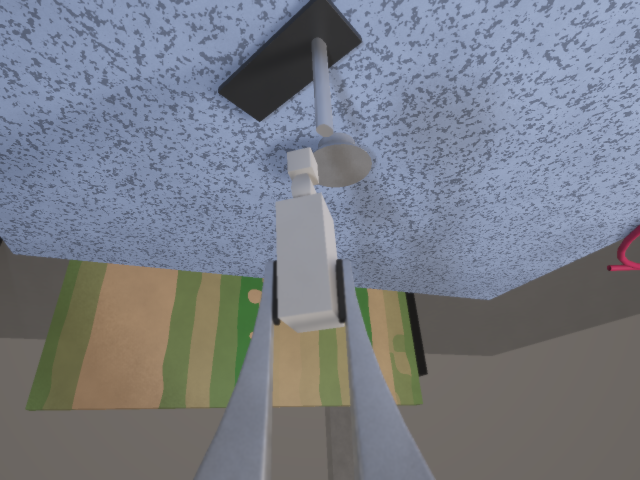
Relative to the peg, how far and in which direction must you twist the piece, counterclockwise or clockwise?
Twist it 27° counterclockwise.
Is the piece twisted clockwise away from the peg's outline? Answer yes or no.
Yes
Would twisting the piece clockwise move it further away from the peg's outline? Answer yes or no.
Yes
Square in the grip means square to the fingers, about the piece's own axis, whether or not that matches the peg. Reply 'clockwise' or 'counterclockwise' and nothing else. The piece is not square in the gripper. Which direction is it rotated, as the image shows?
counterclockwise
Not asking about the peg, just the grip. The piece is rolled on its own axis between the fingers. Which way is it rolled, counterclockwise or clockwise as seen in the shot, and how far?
Counterclockwise, 14°
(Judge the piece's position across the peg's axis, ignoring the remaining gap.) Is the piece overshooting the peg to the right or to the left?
left
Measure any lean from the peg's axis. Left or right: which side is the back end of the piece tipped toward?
Right
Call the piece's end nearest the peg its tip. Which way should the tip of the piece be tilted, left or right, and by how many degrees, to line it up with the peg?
Right, 2 degrees
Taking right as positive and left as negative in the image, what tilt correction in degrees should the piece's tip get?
2°
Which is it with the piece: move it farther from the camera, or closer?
Move it closer to the camera, 7.8 mm.
